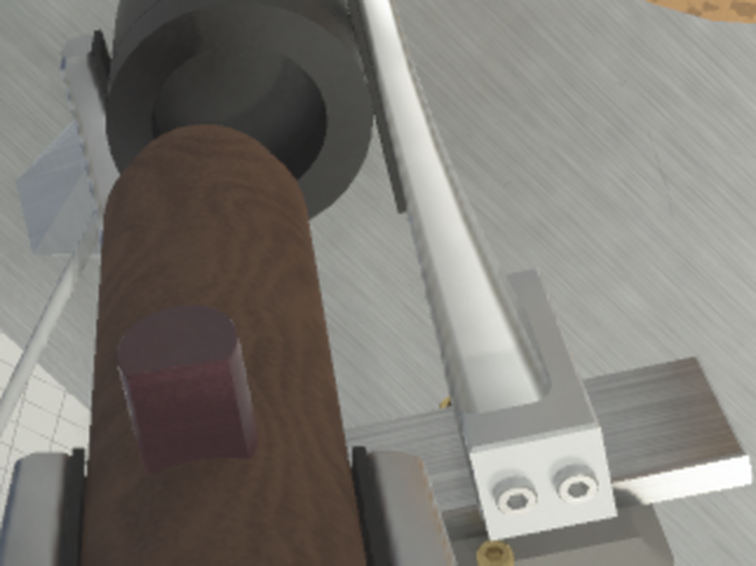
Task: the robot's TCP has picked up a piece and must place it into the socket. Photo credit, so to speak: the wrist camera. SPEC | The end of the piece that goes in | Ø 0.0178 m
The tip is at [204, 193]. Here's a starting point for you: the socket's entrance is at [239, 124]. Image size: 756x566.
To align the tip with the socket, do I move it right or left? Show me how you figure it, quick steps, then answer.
Tip at [204, 193], socket at [239, 124]
Gap along the axis ≈ 11.3 mm
Pushed straight in, it lands at [202, 139]
Its miss has a component of 37.5 px left
Scale that way ≈ 8.68 px/mm
Offset = 37.5 / 8.68 = 4.3 mm
Answer: right

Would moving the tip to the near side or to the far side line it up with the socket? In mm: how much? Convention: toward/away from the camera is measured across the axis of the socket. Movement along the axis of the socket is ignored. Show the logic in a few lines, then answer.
Tip at [204, 193], socket at [239, 124]
Gap along the axis ≈ 11.3 mm
Pushed straight in, it lands at [202, 139]
Its miss has a component of 13.1 px to the far side
Scale that way ≈ 7.62 px/mm
Offset = 13.1 / 7.62 = 1.7 mm
Answer: 1.7 mm to the near side

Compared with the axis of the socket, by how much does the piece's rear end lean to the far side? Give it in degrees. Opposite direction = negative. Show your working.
If it were straight, the piece would be seen about 33° from end-on
It's seen about 32° from end-on
Its rear end leans 33 - 32 = 1° to the near side, so its tip points to the far side
Answer: -1

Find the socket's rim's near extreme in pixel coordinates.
[235, 45]

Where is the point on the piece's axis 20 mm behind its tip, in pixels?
[209, 309]

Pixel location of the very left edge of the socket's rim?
[151, 128]

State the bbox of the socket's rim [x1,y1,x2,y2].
[152, 45, 326, 199]

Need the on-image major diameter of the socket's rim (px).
176

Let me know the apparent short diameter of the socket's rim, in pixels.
154

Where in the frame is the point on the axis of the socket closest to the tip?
[243, 178]

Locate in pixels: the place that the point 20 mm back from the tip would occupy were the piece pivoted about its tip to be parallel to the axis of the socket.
[207, 312]
